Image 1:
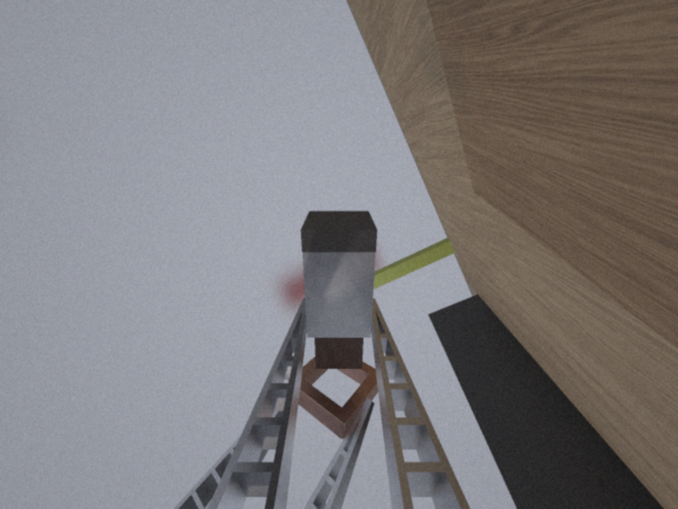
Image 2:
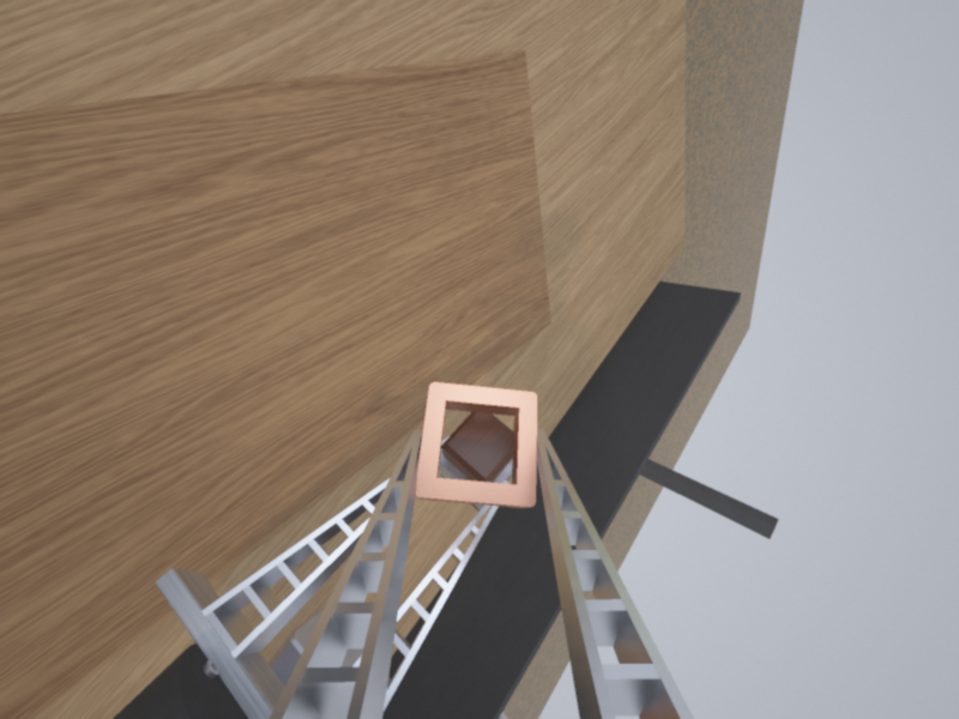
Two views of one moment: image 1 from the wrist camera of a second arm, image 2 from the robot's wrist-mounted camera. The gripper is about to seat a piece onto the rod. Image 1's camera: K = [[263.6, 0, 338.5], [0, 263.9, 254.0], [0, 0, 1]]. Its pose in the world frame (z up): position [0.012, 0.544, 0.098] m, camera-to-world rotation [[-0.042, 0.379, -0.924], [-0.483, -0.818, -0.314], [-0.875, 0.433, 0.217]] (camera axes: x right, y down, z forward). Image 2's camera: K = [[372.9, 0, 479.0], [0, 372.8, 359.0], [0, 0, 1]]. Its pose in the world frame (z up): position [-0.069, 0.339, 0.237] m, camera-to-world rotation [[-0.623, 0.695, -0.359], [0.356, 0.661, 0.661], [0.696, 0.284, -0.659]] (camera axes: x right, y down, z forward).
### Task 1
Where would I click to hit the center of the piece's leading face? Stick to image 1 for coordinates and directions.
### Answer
(336, 376)
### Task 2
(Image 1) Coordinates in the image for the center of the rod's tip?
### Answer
(339, 354)
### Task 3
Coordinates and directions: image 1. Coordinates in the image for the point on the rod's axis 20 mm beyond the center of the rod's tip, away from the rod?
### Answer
(339, 382)
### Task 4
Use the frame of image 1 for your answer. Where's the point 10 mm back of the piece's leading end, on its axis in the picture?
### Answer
(335, 389)
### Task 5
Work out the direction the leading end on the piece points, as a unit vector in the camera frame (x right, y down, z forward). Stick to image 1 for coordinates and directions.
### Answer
[0.07, -0.92, -0.39]
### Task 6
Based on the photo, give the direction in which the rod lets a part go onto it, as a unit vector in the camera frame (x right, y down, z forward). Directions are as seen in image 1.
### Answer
[0.00, -0.93, -0.38]
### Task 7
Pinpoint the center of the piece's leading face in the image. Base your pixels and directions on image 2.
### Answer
(477, 447)
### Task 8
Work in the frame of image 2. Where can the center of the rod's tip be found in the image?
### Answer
(482, 442)
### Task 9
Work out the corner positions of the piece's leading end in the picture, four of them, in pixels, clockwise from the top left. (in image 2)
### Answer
(431, 392), (530, 402), (528, 508), (416, 499)
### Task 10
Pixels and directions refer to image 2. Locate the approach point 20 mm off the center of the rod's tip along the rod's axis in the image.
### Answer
(484, 427)
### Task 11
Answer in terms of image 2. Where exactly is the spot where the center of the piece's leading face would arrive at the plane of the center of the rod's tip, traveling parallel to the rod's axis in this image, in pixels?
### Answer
(476, 453)
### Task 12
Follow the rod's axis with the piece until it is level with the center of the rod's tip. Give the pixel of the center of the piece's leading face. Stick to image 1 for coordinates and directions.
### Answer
(336, 361)
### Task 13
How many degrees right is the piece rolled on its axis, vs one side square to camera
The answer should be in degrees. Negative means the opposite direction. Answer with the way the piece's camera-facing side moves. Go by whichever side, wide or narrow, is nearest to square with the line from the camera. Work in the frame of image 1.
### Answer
-33
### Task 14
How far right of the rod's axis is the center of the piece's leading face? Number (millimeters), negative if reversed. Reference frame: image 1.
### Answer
-1.2
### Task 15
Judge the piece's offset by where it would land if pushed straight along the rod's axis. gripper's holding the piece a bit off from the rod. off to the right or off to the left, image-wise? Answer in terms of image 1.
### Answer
to the left
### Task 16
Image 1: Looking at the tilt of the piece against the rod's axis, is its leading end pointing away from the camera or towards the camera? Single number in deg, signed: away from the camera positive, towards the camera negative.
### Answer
-1
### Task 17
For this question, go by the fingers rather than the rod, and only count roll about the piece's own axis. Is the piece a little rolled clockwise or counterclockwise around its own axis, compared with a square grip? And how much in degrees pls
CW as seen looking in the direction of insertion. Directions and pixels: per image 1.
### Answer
Clockwise, 5°
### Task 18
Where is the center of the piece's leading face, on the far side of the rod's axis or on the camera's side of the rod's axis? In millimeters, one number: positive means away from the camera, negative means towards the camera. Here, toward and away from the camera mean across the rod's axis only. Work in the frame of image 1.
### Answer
-4.9
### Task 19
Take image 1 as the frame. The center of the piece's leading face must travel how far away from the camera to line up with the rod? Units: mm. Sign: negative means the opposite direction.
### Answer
4.9
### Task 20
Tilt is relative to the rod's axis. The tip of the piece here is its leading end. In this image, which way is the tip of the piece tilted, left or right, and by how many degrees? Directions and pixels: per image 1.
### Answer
Right, 4 degrees
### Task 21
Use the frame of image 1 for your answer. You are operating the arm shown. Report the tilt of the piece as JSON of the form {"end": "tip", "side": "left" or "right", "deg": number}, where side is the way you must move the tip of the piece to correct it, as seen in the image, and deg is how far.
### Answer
{"end": "tip", "side": "left", "deg": 4}
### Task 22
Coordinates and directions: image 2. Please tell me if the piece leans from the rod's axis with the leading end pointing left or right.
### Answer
Left
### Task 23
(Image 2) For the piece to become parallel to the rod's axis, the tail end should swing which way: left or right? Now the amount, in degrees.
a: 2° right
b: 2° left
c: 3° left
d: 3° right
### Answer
c
